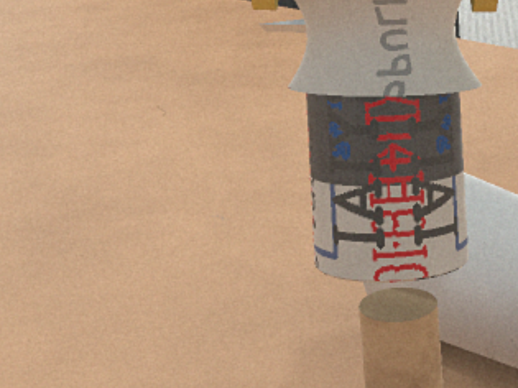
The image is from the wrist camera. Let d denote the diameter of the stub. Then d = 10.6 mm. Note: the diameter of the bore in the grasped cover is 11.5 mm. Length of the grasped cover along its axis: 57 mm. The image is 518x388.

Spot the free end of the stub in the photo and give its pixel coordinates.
[398, 304]
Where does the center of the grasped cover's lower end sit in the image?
[391, 261]
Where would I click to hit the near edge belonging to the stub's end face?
[399, 322]
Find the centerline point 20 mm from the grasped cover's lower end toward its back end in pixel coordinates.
[383, 106]
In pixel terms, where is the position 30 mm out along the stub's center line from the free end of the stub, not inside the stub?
[381, 87]
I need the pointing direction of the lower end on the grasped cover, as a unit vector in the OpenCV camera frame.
[0.05, 1.00, -0.03]
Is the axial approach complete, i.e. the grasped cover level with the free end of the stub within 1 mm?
No
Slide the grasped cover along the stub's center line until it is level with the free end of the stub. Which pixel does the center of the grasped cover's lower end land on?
[396, 323]
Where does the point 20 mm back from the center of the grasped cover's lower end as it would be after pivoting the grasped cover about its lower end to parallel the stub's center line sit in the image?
[380, 111]
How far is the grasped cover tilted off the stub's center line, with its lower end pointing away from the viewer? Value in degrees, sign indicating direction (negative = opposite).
-8
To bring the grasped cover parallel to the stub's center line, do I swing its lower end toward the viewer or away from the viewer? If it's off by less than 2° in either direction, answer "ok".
Away
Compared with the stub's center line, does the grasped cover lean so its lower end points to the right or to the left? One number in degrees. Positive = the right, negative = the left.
-1
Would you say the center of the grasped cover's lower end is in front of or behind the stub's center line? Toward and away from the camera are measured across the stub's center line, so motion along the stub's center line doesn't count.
In front
